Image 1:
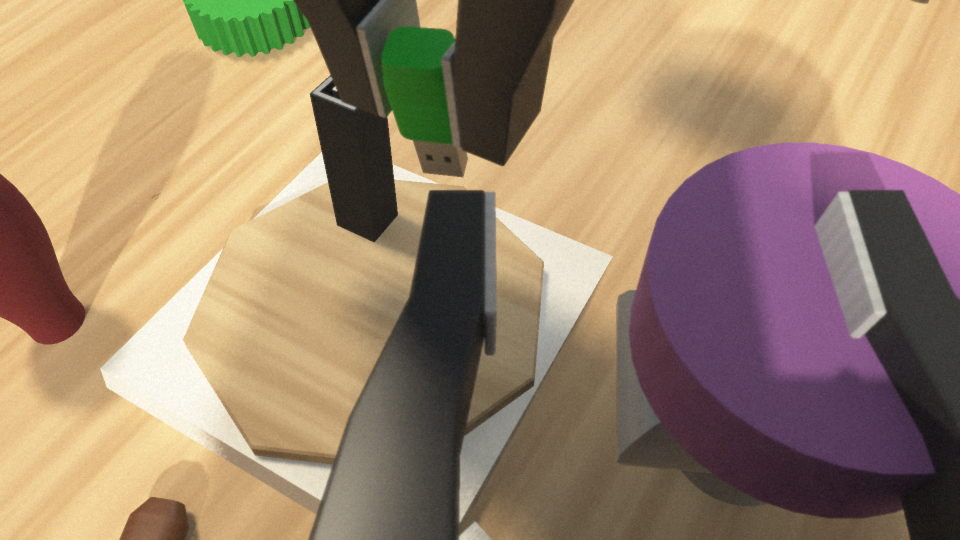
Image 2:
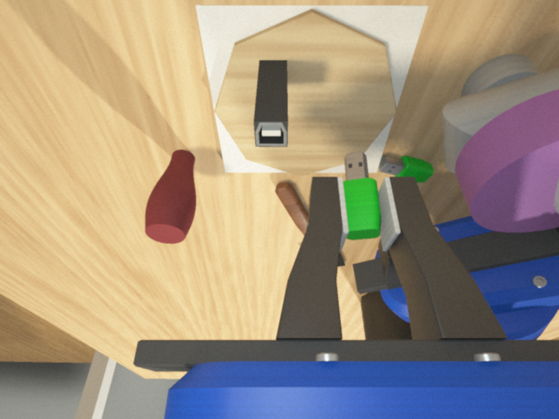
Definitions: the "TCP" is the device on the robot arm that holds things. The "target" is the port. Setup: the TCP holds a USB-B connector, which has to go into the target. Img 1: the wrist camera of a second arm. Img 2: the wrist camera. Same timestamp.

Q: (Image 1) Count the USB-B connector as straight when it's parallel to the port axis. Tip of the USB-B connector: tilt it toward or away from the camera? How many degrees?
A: Toward, 10°
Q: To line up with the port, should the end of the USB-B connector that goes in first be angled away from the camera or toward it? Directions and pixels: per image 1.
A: toward
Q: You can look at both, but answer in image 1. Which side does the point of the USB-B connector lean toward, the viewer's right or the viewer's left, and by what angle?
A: The viewer's right, 9°
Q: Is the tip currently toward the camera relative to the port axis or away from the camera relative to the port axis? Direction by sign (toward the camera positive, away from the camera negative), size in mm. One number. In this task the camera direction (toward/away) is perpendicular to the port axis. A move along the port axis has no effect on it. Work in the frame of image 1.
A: 26.0
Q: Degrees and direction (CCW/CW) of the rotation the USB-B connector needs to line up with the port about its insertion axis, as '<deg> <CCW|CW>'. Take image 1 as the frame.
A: 17 CW
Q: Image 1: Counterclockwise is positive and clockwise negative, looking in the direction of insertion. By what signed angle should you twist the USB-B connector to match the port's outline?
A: -17°
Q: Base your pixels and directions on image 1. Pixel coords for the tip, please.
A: (447, 160)
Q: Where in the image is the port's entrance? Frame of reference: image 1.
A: (347, 88)
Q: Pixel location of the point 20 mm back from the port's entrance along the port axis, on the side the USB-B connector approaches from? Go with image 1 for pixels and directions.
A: (333, 4)
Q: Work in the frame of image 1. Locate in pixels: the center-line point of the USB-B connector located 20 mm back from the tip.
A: (429, 91)
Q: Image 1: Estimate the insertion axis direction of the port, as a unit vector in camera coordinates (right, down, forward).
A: [-0.02, 0.63, 0.78]
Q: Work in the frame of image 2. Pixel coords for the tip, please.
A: (355, 157)
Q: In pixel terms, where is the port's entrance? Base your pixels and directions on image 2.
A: (271, 134)
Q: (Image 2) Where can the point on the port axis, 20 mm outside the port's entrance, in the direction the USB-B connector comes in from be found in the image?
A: (269, 175)
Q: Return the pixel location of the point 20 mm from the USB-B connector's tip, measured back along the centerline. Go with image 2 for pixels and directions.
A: (359, 206)
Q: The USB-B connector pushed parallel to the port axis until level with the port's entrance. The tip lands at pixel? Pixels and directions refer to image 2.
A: (354, 155)
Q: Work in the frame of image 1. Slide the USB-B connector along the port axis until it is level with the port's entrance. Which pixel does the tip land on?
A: (447, 164)
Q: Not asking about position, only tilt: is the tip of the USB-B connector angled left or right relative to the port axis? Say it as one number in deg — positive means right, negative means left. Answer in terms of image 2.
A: 3
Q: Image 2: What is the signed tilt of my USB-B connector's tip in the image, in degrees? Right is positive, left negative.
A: 3°
